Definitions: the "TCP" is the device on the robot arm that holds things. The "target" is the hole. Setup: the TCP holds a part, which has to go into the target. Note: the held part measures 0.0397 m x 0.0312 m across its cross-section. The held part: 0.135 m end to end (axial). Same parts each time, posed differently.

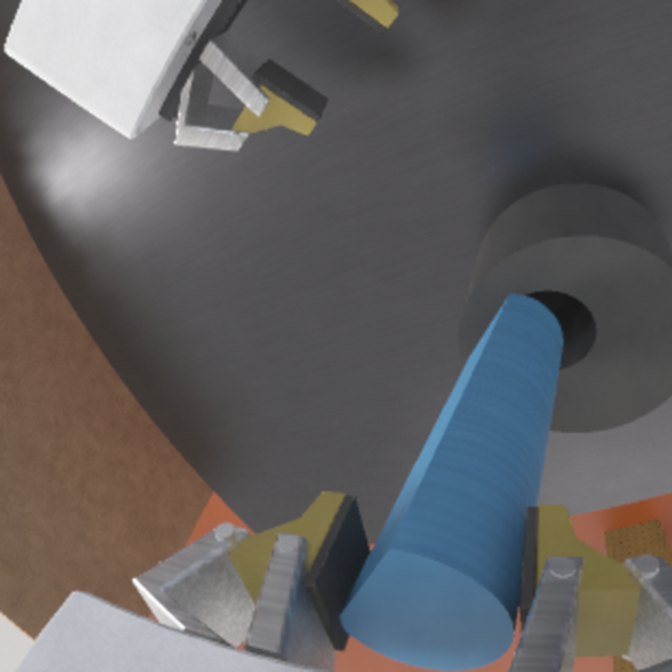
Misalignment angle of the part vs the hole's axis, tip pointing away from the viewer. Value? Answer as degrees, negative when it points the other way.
+11
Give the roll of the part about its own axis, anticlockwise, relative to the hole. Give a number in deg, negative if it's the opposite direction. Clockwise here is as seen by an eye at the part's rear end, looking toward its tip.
-32
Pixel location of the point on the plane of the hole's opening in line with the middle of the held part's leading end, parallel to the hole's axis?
(514, 333)

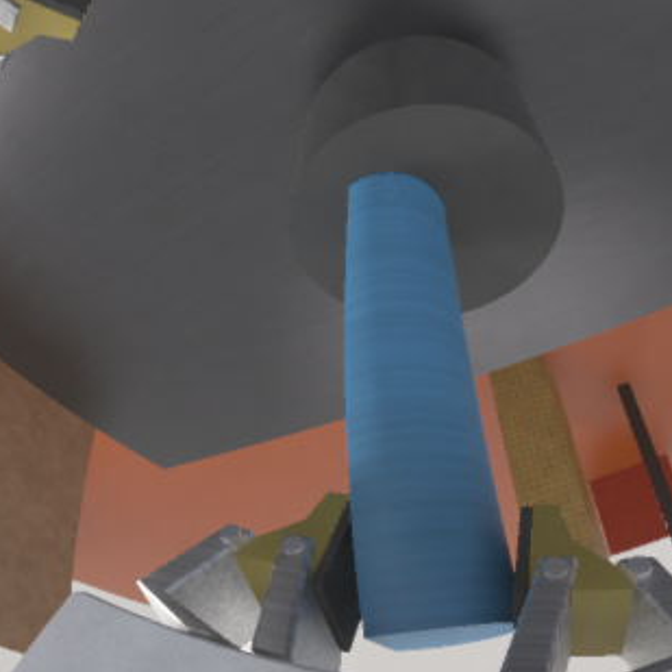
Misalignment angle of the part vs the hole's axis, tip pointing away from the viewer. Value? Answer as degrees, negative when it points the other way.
0
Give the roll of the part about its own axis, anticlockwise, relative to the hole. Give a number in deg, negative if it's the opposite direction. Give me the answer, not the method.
0
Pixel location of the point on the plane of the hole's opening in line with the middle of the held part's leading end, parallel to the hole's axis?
(388, 218)

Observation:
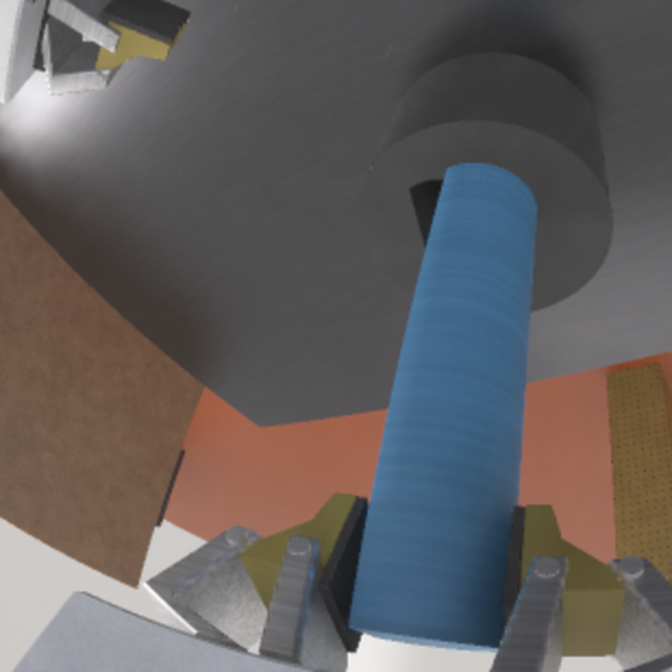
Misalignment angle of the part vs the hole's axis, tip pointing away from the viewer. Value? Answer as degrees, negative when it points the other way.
-2
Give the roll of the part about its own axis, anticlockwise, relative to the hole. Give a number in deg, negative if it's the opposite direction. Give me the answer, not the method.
-11
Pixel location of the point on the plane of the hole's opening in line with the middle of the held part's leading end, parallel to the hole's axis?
(482, 186)

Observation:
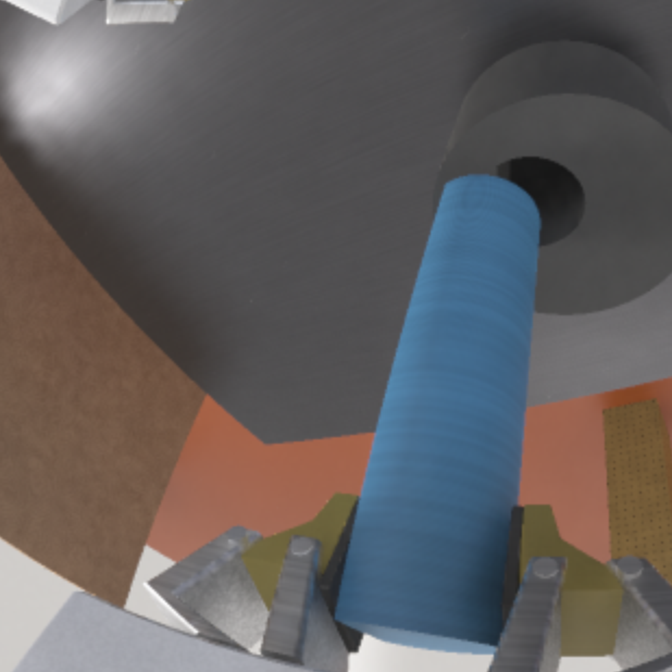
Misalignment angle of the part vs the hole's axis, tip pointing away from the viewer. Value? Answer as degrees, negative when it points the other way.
-3
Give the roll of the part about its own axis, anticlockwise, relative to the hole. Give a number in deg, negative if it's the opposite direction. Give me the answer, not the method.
+1
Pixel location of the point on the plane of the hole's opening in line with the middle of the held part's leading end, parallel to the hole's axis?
(486, 204)

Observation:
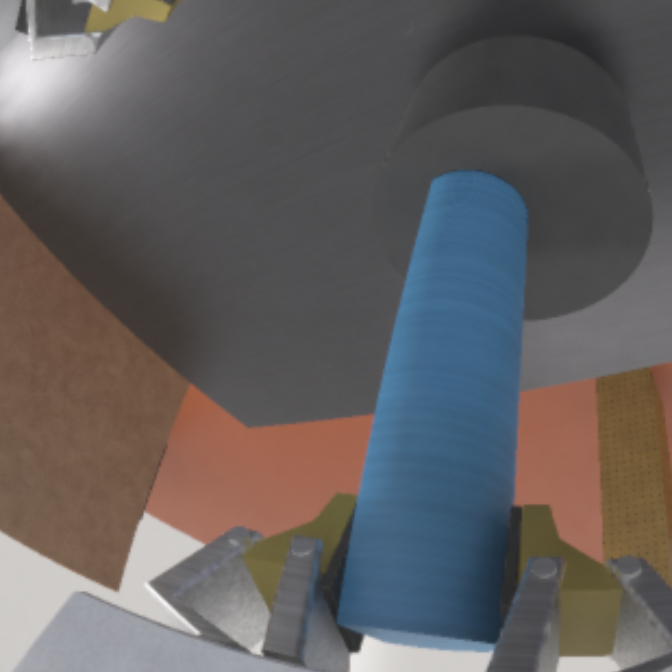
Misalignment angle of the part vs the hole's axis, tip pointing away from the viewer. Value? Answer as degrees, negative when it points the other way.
0
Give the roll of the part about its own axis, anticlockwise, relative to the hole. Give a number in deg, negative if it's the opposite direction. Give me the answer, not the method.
0
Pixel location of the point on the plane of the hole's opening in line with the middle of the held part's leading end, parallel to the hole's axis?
(471, 216)

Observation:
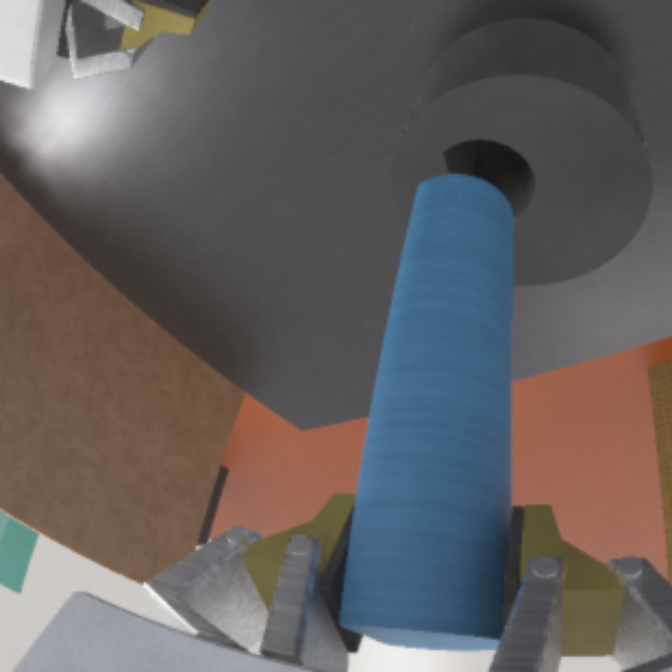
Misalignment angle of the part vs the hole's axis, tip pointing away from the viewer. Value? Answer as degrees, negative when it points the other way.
+1
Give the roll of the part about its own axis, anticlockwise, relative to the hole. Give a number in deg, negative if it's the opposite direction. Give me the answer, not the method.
-7
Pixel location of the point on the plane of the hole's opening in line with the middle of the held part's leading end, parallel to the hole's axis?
(464, 185)

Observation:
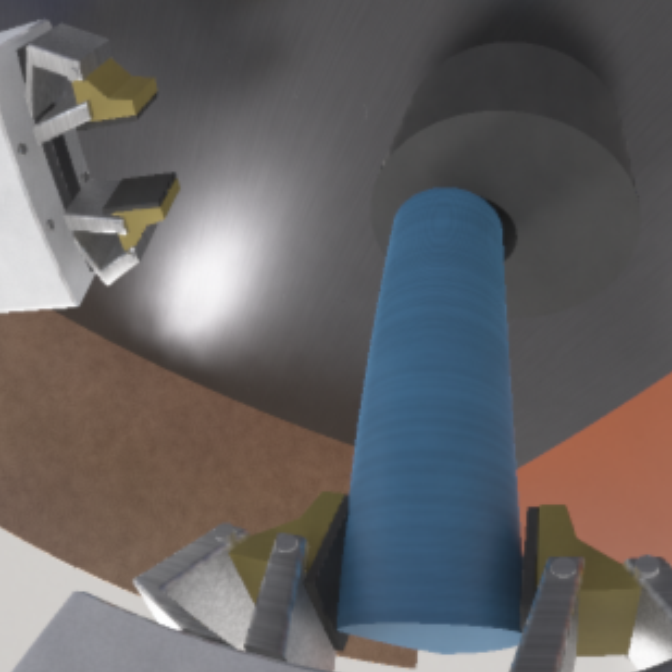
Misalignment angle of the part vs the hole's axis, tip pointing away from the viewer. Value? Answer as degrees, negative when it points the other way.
+5
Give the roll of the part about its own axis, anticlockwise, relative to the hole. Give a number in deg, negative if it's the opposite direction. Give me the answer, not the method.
-7
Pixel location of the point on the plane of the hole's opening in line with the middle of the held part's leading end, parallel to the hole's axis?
(449, 221)

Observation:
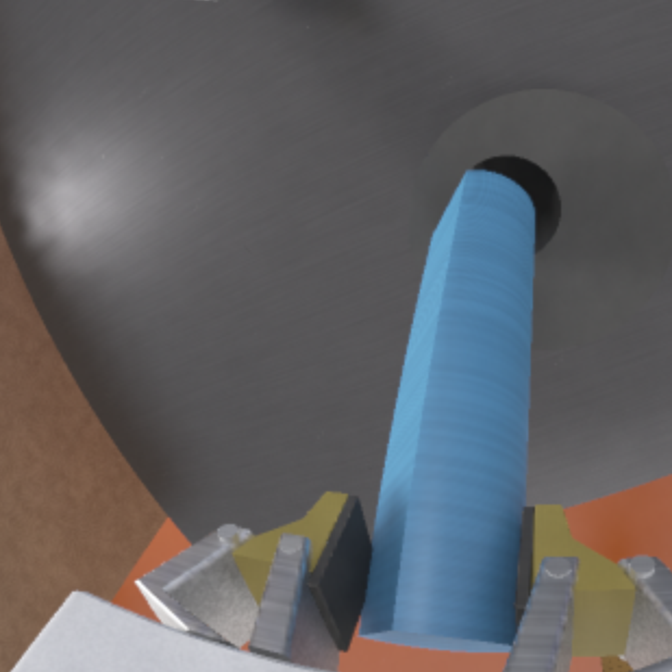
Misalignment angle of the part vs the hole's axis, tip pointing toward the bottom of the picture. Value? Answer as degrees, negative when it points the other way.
-27
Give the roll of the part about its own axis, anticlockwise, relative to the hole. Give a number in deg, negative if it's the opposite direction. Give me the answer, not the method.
-30
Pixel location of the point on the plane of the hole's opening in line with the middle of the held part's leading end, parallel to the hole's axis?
(480, 210)
